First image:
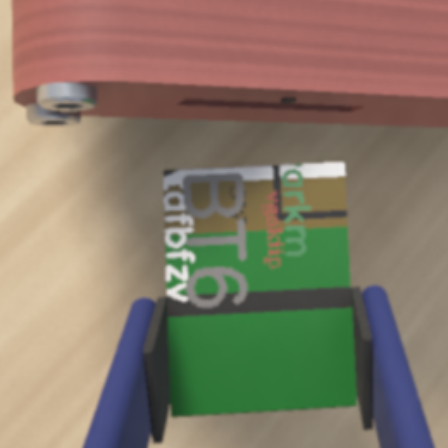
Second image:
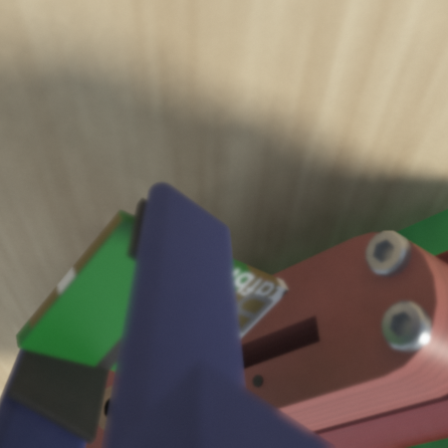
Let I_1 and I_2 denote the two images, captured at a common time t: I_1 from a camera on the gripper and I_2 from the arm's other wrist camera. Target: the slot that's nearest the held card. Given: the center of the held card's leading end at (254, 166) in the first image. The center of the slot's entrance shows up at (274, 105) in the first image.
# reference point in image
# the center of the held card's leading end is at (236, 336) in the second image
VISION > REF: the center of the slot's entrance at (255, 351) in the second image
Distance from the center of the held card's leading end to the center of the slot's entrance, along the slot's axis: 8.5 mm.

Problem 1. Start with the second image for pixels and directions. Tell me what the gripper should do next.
Turn the held card 23° clockwise, as seen from its rear end. Shift the held card 1.3 mm toward the bottom of the picture and 3.1 mm away from the viewer. Then guide it straight in.
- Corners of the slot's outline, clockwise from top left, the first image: (176, 105), (185, 98), (365, 106), (351, 112)
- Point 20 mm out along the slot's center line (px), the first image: (280, 252)
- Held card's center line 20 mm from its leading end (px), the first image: (260, 317)
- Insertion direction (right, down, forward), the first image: [-0.05, -0.99, 0.10]
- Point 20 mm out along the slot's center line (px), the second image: (167, 323)
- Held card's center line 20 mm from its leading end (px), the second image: (138, 304)
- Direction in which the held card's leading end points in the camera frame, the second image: [0.71, 0.37, 0.59]
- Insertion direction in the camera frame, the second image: [0.71, 0.37, 0.59]
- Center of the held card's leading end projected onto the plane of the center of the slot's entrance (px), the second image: (271, 348)
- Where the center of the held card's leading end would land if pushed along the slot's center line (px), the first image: (252, 104)
